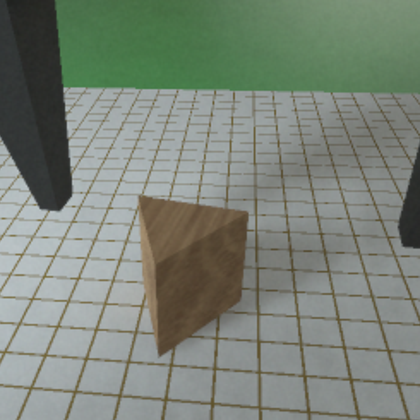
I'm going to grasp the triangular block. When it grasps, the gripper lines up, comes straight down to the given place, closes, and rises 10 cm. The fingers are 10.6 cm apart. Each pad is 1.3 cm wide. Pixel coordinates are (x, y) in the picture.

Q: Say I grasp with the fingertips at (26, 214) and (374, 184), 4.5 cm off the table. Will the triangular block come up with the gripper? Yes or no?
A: No
